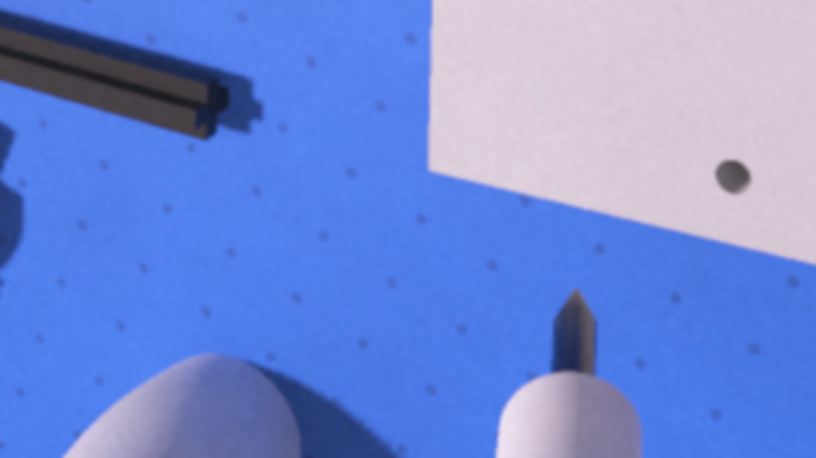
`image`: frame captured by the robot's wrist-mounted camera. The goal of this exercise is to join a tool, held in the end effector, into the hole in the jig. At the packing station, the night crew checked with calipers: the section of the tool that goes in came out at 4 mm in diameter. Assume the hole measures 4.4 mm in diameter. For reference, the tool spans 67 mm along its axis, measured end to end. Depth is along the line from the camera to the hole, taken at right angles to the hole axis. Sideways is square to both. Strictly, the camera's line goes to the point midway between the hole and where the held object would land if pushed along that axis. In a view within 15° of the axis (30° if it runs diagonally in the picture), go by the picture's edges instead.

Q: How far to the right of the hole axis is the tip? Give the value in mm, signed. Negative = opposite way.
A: -5
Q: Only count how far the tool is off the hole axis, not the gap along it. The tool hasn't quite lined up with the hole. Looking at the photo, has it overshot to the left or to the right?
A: It has overshot to the left.
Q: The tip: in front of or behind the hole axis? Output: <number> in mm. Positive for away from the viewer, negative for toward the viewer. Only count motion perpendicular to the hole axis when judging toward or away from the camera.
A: -6
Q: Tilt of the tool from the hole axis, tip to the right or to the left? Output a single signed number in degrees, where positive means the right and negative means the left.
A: -19
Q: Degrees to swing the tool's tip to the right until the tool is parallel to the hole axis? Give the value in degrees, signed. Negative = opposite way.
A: 19
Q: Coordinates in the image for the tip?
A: (576, 291)
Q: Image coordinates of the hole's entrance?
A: (733, 176)
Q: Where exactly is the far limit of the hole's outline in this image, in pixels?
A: (722, 189)
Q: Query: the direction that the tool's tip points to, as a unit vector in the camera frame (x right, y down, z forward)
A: [0.05, -0.30, 0.95]
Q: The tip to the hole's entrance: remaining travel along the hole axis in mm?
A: 44 mm
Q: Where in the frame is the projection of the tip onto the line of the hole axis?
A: (586, 363)
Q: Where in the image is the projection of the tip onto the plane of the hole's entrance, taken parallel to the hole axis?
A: (726, 115)
